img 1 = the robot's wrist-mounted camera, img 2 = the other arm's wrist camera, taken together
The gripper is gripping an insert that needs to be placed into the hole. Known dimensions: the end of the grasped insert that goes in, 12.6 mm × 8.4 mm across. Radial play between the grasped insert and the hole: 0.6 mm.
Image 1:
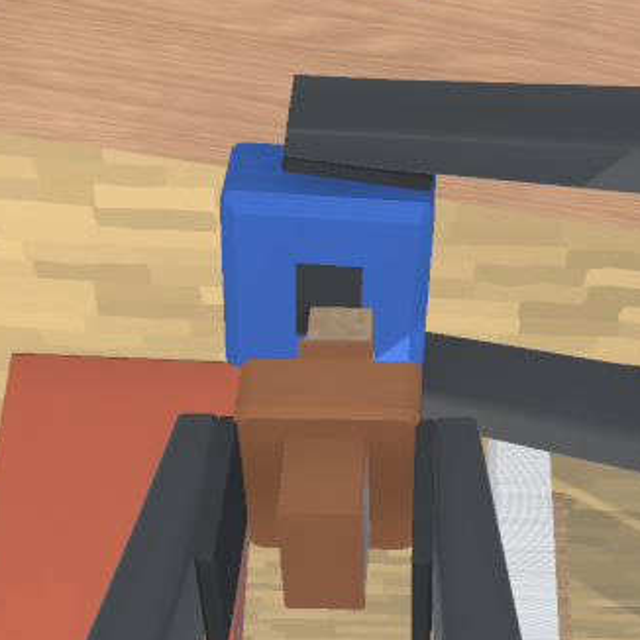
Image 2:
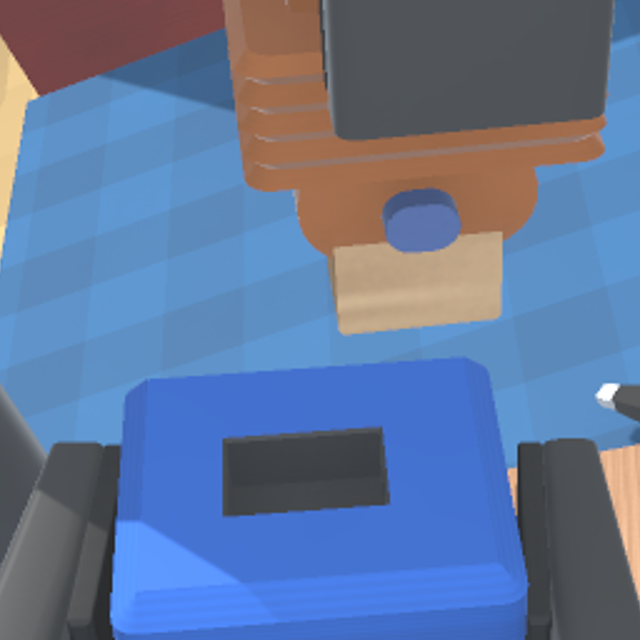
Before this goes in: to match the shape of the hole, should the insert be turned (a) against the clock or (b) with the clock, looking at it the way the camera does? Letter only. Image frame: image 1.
b

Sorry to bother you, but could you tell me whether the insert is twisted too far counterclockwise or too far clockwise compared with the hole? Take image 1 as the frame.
Counterclockwise

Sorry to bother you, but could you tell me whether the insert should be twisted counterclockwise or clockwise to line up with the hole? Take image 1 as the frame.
Clockwise

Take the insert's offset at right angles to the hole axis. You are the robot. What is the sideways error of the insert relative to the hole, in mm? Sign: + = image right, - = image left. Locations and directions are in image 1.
+2.8 mm

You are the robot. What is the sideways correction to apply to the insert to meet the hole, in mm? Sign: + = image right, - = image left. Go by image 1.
-2.8 mm

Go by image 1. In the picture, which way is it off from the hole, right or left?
right

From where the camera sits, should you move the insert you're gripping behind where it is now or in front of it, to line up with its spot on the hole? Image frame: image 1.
Behind

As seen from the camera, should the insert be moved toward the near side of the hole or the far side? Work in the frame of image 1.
far
